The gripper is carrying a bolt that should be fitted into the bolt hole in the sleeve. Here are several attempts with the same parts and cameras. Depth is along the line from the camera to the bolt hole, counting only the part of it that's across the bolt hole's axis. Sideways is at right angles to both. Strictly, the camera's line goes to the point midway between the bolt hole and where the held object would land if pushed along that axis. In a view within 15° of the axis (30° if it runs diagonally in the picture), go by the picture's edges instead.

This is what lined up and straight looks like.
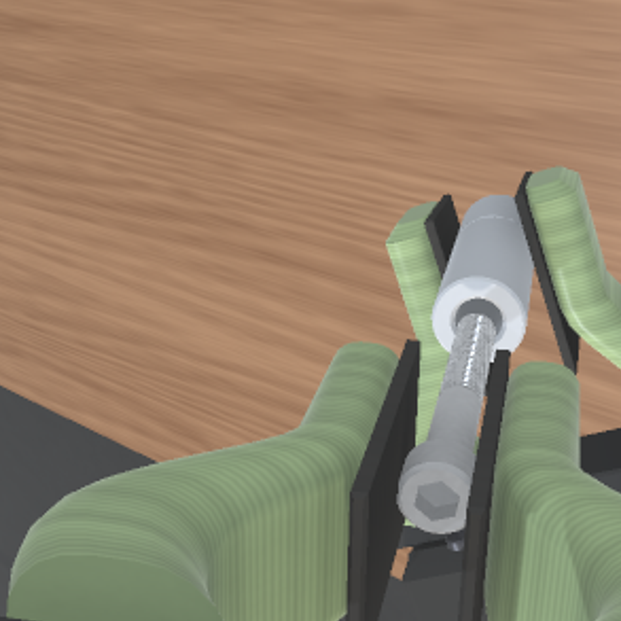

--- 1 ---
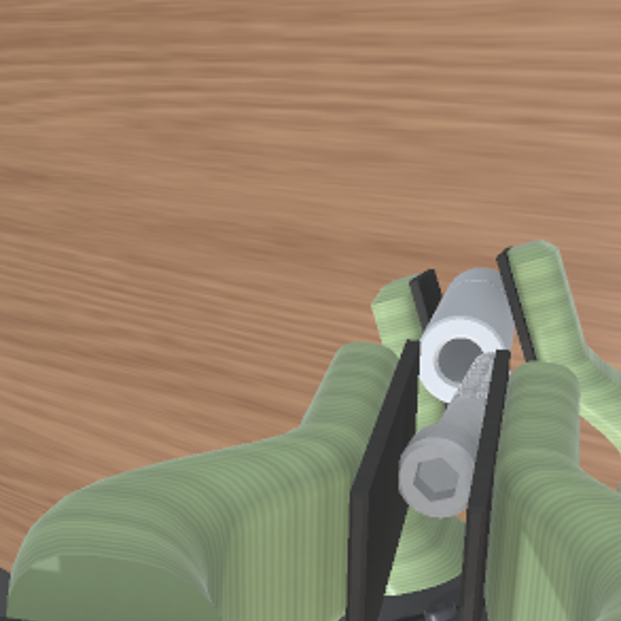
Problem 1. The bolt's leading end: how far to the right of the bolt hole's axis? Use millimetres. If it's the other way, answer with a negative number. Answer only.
4.1
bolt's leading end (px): [491, 370]

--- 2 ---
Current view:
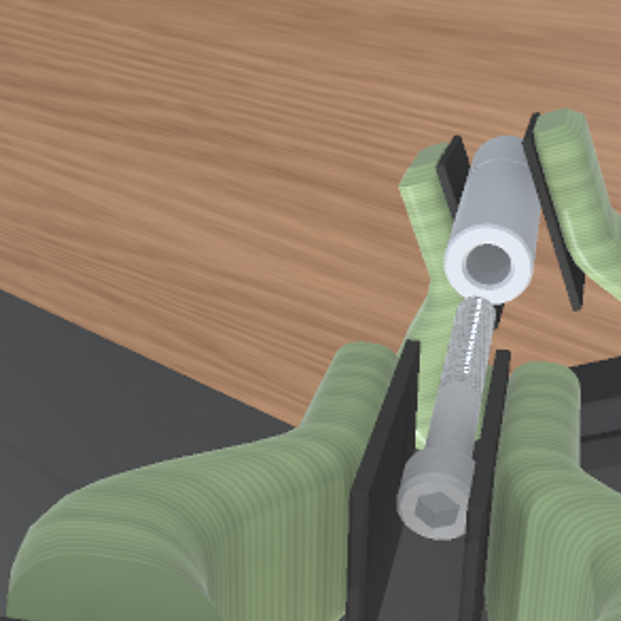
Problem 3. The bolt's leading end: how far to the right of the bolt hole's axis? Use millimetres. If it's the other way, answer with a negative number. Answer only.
-0.3
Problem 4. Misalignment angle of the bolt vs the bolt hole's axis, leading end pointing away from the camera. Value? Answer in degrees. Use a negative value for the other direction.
0
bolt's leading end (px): [476, 312]

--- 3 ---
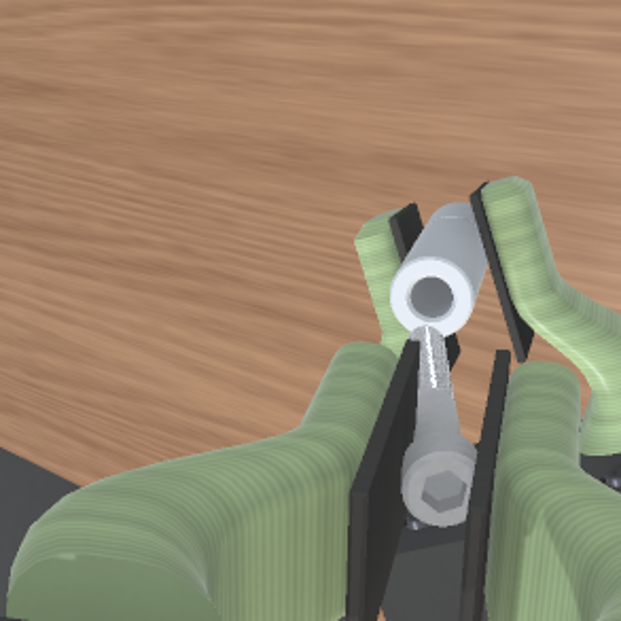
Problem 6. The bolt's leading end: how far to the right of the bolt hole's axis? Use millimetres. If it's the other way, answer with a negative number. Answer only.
1.7
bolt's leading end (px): [425, 343]
